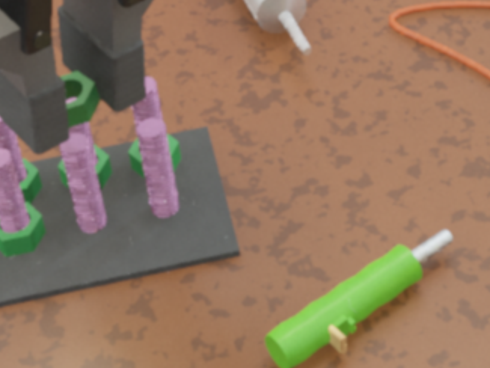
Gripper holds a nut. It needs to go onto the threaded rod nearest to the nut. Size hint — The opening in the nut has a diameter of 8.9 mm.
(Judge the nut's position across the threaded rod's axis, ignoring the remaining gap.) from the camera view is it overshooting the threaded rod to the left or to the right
to the right
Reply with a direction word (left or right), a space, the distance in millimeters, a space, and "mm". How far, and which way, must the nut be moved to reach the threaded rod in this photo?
left 1.8 mm
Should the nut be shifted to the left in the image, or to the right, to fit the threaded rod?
It should be shifted to the left.
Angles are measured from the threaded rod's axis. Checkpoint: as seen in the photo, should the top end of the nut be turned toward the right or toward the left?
right
